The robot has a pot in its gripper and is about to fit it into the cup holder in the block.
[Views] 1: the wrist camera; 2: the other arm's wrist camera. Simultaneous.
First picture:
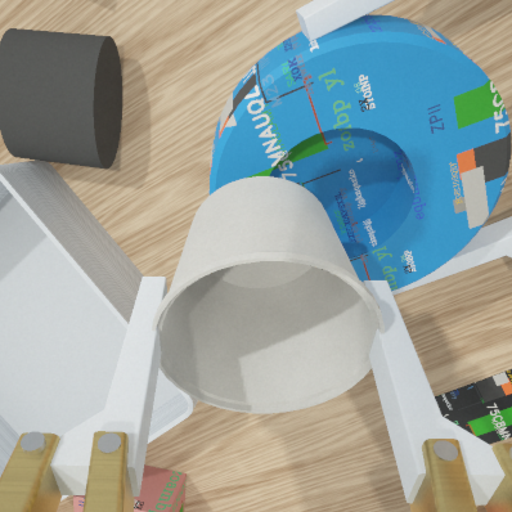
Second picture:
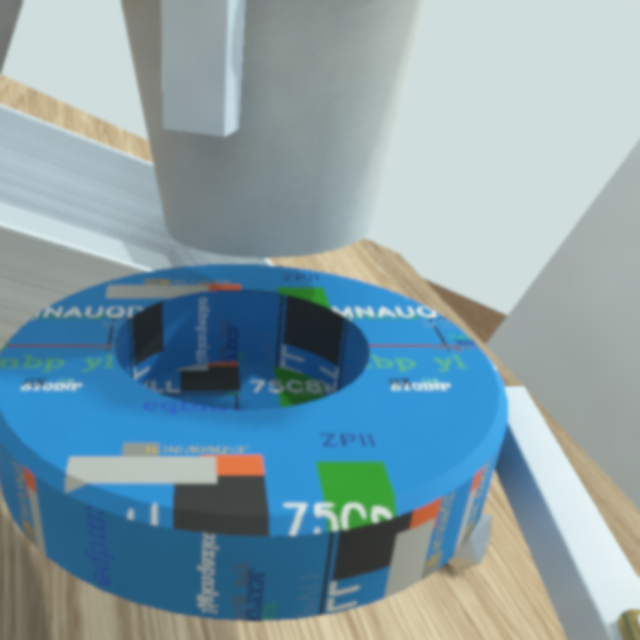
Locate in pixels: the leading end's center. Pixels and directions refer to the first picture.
(259, 237)

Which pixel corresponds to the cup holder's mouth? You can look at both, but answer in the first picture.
(337, 200)

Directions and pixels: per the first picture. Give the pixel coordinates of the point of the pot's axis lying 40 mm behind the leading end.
(265, 329)

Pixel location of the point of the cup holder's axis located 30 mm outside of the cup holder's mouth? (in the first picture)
(353, 254)

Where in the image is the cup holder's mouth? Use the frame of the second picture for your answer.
(240, 341)

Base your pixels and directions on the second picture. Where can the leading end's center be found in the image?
(268, 221)

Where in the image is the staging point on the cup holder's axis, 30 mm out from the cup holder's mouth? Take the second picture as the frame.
(247, 188)

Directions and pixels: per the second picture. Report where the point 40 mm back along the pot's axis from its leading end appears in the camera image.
(271, 7)

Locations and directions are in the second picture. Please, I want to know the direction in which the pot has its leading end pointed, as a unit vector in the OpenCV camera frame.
[0.04, 0.83, 0.56]

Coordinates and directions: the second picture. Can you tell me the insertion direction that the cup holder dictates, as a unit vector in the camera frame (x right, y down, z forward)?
[0.00, 0.82, 0.57]

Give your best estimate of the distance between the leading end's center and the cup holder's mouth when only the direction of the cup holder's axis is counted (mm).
15.3 mm

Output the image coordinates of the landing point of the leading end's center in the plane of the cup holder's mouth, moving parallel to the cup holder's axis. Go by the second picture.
(264, 288)

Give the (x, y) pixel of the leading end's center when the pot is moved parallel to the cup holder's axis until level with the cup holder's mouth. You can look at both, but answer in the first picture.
(257, 211)

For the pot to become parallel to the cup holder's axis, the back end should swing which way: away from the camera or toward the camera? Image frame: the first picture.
Toward

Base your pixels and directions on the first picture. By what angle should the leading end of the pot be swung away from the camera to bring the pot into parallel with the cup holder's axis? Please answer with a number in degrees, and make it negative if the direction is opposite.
2

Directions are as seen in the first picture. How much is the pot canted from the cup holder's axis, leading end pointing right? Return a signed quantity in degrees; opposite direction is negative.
1

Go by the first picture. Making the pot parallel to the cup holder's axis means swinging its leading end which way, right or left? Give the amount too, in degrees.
Left, 1°

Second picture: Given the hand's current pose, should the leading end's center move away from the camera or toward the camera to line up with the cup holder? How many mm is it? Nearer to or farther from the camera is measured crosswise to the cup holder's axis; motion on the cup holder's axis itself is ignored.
Toward, 26.4 mm
